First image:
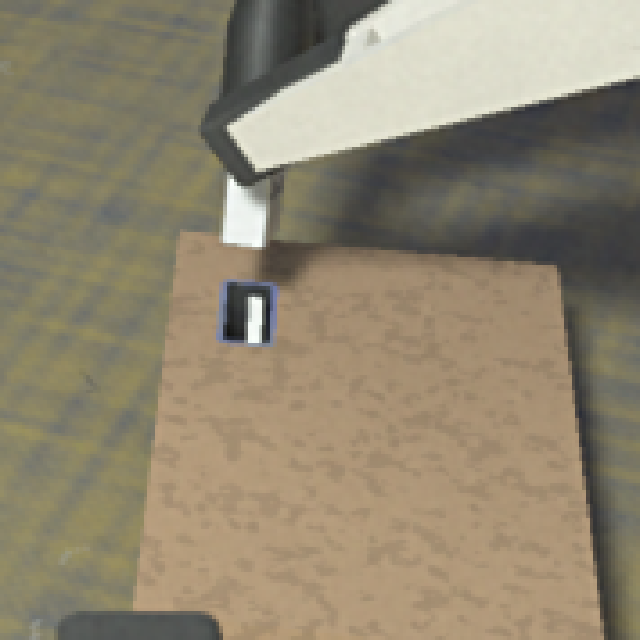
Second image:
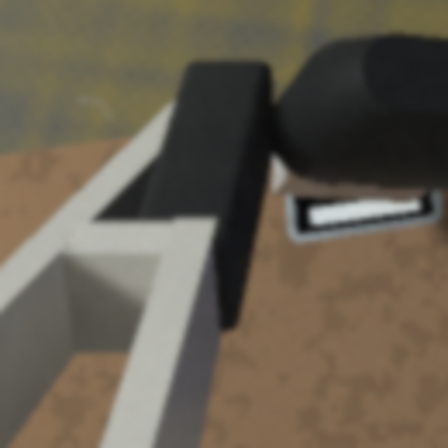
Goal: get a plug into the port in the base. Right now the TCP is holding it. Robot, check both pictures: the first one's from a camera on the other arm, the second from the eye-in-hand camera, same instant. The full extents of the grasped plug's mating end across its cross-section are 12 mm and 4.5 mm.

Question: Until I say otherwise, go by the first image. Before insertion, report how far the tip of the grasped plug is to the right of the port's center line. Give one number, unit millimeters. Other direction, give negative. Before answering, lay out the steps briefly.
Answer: Lower end at (250, 237), port at (247, 313)
Gap along the axis ≈ 9.6 mm
Pushed straight in, it lands at (244, 316)
Its miss has a component of 3.2 px to the left
Scale that way ≈ 9.44 px/mm
Offset = 3.2 / 9.44 = 0.3 mm
Final answer: -0.3

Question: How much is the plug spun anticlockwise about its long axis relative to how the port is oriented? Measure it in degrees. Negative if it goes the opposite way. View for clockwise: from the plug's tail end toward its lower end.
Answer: -8

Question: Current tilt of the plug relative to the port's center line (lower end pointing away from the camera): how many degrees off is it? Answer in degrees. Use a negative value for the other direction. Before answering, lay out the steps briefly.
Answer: If it were straight, the plug would be seen about 61° from end-on
It's seen about 80° from end-on
Its tail end leans 80 - 61 = 19° further from the camera, so its lower end points nearer to the camera
Final answer: -19

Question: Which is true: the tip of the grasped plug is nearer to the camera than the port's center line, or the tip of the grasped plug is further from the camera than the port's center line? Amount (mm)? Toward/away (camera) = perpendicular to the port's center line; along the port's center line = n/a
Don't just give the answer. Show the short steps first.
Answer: Lower end at (250, 237), port at (247, 313)
Gap along the axis ≈ 9.6 mm
Pushed straight in, it lands at (244, 316)
Its miss has a component of 3.8 px nearer to the camera
Scale that way ≈ 4.73 px/mm
Offset = 3.8 / 4.73 = 0.8 mm
Final answer: Nearer, 0.8 mm
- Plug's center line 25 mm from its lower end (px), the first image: (273, 4)
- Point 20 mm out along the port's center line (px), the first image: (261, 147)
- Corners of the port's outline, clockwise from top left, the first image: (227, 282), (272, 286), (268, 344), (222, 340)
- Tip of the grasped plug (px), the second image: (344, 172)
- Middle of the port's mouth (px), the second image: (362, 197)
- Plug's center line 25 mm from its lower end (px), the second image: (429, 91)
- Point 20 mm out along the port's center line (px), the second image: (342, 147)
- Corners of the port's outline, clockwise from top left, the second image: (291, 179), (428, 160), (434, 215), (296, 235)
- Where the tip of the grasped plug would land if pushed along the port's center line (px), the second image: (353, 194)

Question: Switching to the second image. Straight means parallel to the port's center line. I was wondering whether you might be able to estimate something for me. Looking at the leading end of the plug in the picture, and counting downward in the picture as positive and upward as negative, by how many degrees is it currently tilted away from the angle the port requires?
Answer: +2°
